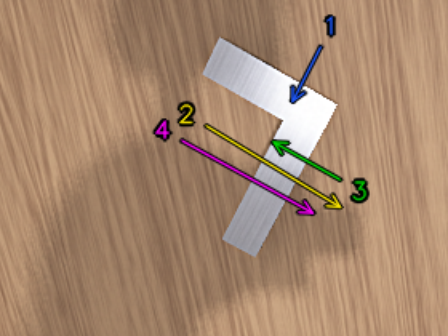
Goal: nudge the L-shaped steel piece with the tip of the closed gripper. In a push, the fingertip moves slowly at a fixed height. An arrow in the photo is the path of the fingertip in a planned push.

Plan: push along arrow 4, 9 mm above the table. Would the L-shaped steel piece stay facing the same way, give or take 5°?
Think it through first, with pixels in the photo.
The push goes from (181, 140) to (312, 212).
In the photo, it goes mostly right.
The center of mass is at (271, 141).
The push's line passes below the center of mass.
Pushing right, below the center of mass, turns it counterclockwise.
Answer: No
